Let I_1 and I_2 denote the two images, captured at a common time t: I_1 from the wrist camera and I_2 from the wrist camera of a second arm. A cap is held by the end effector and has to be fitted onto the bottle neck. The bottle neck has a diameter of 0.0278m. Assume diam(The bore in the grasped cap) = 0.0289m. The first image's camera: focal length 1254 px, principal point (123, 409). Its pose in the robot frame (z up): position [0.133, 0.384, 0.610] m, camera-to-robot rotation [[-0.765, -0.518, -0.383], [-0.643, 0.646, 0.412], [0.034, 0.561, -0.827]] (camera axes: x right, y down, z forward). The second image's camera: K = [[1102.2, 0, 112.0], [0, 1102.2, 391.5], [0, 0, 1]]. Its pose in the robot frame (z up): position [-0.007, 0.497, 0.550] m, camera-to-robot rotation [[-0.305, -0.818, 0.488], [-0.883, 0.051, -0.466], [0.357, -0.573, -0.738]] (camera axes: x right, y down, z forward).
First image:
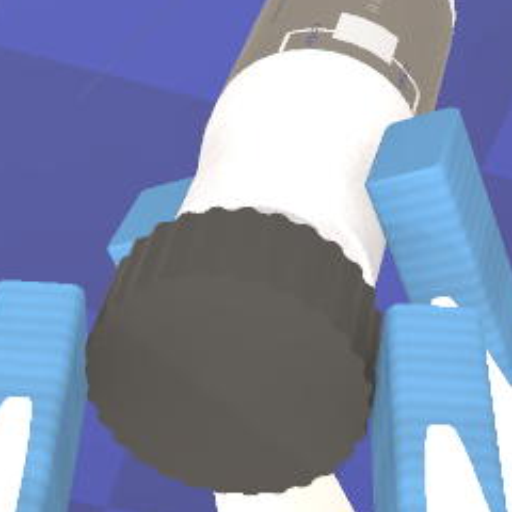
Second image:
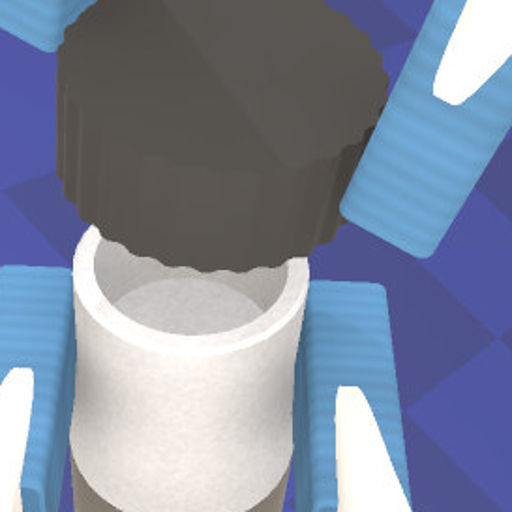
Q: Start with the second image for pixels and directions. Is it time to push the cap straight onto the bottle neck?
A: Not yet. Swing the cap's rear end 4° left, pivoting on its leading end. Move the cap 1.3 mm left and 2.6 mm closer to the camera. Then guide it straight on.
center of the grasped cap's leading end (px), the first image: (243, 323)
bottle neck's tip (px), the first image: (264, 279)
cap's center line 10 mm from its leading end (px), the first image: (228, 376)
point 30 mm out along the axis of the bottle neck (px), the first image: (206, 437)
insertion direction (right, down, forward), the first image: [0.30, -0.67, 0.68]
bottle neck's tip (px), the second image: (190, 263)
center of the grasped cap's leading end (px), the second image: (208, 163)
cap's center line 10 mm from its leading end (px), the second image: (219, 87)
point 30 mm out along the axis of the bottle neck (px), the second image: (203, 38)
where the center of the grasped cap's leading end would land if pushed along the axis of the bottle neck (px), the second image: (202, 248)
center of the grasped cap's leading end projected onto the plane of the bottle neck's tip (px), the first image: (266, 261)
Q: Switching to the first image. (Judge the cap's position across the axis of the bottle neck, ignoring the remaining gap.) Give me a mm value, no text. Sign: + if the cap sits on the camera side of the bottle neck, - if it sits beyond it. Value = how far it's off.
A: 2.8
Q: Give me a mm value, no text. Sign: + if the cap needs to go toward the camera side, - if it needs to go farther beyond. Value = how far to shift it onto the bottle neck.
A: -2.8
